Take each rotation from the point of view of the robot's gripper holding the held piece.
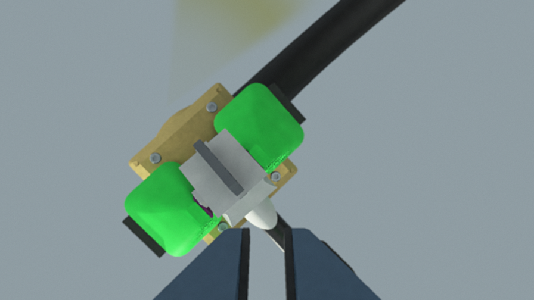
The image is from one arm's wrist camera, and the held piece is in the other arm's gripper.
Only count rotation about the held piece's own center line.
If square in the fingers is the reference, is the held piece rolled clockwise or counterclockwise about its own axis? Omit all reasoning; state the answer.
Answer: counterclockwise
